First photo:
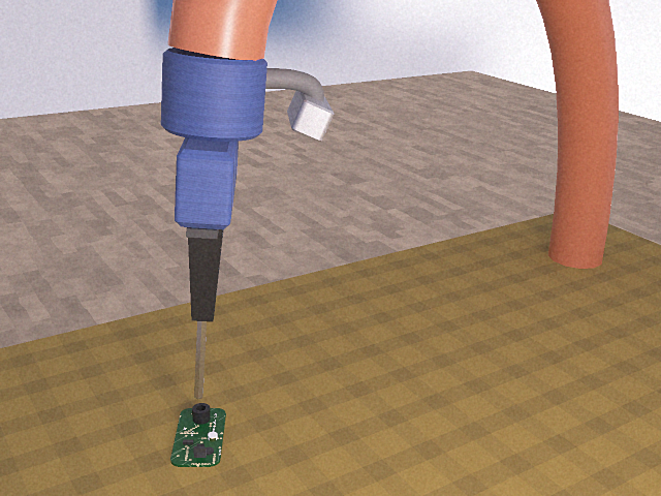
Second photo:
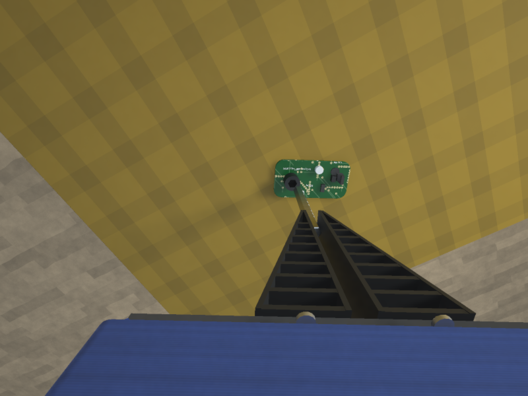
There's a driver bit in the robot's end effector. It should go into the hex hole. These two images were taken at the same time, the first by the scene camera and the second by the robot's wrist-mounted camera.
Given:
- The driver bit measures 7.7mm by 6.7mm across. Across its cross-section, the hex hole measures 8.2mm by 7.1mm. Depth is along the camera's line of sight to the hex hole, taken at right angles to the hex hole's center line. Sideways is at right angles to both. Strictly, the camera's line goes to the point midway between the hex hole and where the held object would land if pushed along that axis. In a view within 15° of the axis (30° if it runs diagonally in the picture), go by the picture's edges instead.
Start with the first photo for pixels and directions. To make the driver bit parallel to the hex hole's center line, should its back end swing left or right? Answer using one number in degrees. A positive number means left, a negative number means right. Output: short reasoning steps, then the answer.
Tip at (198, 396)
50 mm back along its center line: (201, 338)
If it were straight, that would be at (196, 340)
The difference has a component of 5.1 px right
At about 1.36 px/mm, that's 5.1 / 1.36 = 3.7 mm
Its back end leans asin(3.7 / 50) = 4° that way, so its tip points left
Answer: 4
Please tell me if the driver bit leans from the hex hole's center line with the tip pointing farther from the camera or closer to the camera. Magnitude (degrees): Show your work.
If it were straight, the driver bit would be seen about 56° from end-on
It's seen about 60° from end-on
Its back end leans 60 - 56 = 4° farther from the camera, so its tip points closer to the camera
Answer: Closer, 4°
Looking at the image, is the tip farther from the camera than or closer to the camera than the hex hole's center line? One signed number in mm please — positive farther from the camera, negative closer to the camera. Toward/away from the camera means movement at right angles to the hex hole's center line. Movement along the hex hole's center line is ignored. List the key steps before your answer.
The first photo: tip at (198, 396), hex hole at (201, 408)
The second photo: tip at (297, 190), hex hole at (292, 183)
Let g be the gap along the axis, d the offset away from the first photo's camera, and s the offset to the right in the first photo
s ≈ -1.7 mm
In the first photo it looks 8.5 mm out along the axis: 0.82 g + 0.57 d = 8.5
In the second photo it looks 1.6 mm across the axis (right is positive): -0.92 d + 0.38 s = 1.6
Solving: g = 12.1 mm, d = -2.4 mm
Answer: -2.4
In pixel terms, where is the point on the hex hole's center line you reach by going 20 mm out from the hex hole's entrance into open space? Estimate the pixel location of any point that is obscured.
(200, 386)
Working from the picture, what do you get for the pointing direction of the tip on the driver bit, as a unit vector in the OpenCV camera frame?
[-0.10, 0.94, 0.33]
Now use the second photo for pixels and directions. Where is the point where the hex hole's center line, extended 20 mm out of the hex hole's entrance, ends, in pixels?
(296, 192)
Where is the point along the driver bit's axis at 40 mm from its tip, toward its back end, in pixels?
(304, 207)
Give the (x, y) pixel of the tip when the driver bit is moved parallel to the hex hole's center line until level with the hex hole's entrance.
(295, 185)
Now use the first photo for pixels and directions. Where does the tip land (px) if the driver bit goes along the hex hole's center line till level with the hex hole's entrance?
(199, 410)
